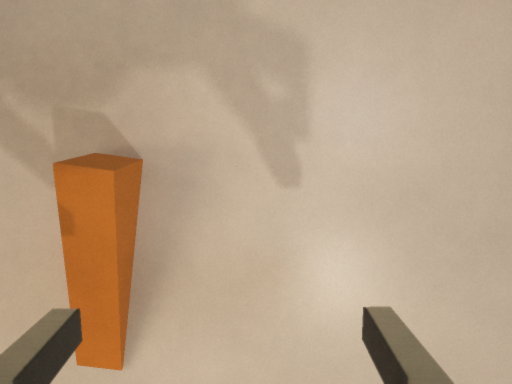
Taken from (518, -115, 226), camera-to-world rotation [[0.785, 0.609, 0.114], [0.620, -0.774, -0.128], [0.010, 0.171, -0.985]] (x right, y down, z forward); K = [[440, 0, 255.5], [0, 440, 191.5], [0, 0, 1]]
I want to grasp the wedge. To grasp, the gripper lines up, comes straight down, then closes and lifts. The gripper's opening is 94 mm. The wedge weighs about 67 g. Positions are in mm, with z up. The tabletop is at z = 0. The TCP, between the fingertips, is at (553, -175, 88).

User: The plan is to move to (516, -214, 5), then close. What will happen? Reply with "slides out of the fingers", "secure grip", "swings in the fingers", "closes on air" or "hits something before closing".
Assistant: secure grip

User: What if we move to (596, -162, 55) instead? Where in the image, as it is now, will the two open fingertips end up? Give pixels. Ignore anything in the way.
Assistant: (216, 323) and (442, 322)

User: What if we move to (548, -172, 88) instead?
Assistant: (73, 309) and (356, 307)

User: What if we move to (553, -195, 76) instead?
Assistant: (63, 348) and (319, 347)

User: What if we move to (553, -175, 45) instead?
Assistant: (119, 277) and (337, 276)
